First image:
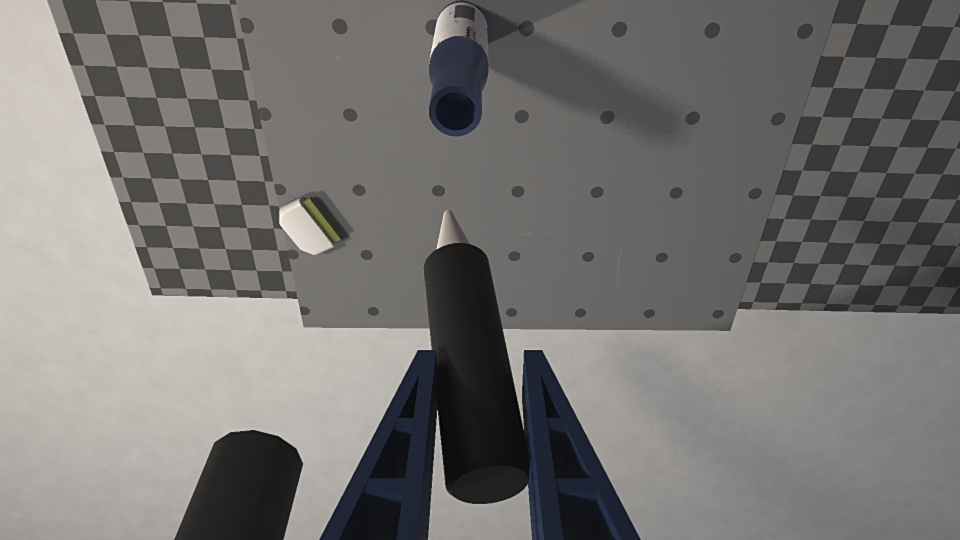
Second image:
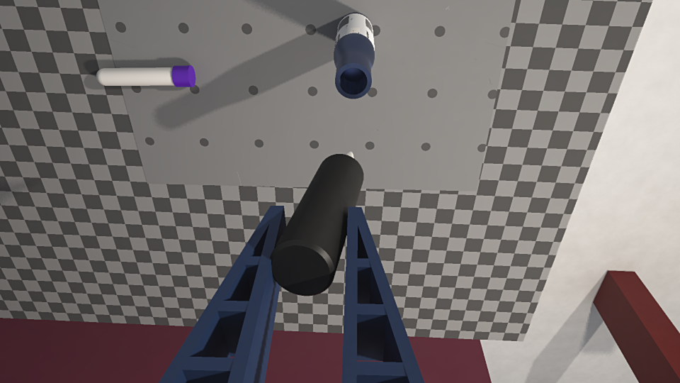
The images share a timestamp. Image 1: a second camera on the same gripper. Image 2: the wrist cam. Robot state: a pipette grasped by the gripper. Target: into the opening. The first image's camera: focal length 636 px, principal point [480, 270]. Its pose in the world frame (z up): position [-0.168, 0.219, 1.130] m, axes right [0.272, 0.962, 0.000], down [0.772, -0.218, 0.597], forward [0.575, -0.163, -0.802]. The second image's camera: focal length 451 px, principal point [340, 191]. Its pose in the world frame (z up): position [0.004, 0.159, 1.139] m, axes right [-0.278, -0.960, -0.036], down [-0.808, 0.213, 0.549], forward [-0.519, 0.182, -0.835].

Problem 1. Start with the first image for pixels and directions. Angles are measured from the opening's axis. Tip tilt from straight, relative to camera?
7° toward the camera.
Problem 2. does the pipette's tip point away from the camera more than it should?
no
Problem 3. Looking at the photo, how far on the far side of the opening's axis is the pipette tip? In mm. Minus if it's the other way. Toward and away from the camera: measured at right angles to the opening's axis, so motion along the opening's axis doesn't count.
-2.8
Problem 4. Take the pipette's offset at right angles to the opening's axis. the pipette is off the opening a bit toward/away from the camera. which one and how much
toward, 2.8 mm
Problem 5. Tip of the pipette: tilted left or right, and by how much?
Left by 8°
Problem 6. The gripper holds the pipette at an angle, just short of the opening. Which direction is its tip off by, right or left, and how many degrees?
Left, 8 degrees
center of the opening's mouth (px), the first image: [455, 111]
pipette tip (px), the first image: [448, 213]
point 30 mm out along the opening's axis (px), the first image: [452, 146]
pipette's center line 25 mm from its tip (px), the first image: [457, 275]
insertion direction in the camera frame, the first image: [0.00, -0.60, 0.80]
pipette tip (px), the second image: [350, 154]
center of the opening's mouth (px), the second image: [353, 81]
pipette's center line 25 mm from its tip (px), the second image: [339, 178]
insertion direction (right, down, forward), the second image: [0.04, -0.55, 0.83]
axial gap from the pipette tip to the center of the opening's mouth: 78.0 mm
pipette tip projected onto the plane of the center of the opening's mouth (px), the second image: [352, 86]
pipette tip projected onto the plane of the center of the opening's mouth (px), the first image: [456, 104]
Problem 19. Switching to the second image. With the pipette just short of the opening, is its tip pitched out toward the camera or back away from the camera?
Back away from the camera
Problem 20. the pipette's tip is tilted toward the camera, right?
no
